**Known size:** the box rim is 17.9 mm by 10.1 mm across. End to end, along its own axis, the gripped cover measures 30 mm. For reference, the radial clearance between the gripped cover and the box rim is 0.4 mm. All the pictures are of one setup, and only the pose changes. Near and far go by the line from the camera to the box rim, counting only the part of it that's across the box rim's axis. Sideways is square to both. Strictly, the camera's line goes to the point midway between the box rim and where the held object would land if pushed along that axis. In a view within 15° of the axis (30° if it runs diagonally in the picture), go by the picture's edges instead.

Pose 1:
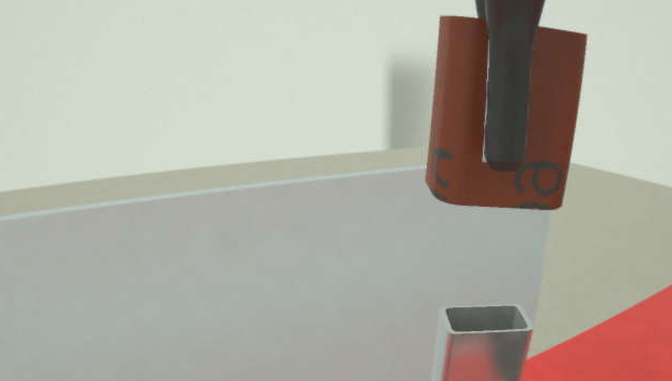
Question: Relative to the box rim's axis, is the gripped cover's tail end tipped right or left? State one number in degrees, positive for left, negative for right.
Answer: -3

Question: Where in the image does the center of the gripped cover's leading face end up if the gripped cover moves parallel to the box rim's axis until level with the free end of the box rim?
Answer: (476,318)

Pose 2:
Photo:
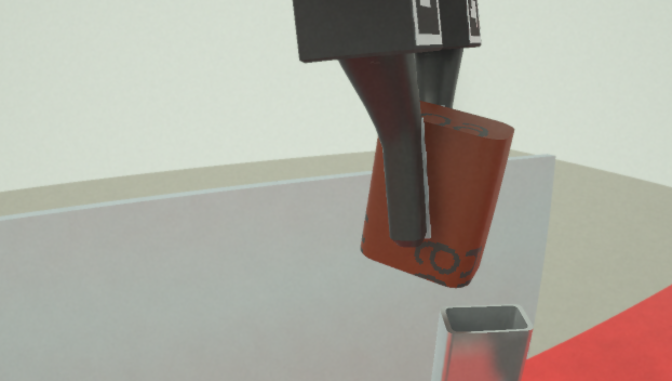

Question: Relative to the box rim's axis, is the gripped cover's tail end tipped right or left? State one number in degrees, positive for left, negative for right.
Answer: -8

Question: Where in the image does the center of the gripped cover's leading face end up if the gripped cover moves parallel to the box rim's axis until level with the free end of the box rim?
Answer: (417,293)

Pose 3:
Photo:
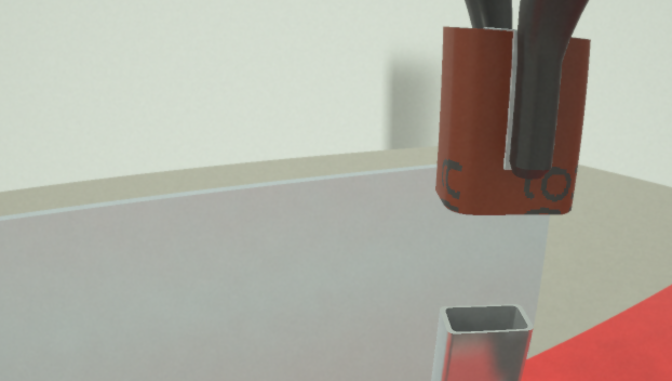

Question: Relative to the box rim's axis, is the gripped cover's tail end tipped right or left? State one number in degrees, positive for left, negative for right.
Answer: 0

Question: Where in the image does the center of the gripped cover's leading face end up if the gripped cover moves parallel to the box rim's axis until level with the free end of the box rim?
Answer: (486,318)

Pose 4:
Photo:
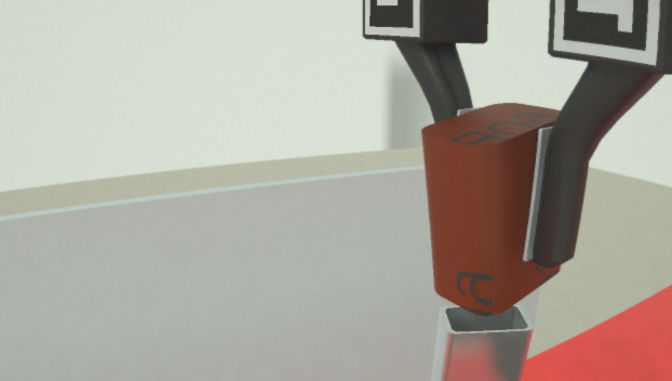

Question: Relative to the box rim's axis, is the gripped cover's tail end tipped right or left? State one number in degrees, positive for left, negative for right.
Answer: +7

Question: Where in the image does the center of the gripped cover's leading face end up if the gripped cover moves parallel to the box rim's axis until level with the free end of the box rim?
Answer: (491,325)

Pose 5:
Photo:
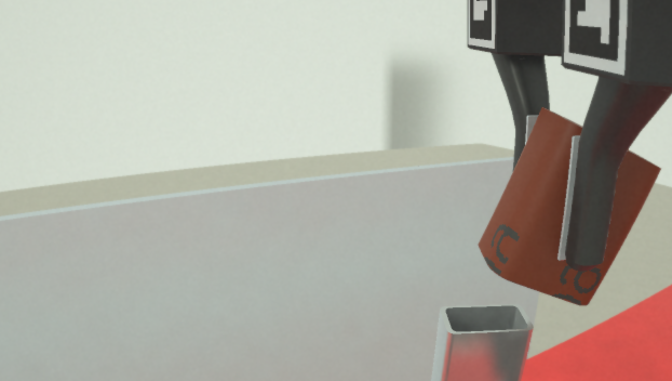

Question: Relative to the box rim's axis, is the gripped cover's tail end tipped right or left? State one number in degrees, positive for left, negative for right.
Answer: -19

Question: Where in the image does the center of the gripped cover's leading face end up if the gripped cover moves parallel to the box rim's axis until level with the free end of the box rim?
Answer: (525,315)
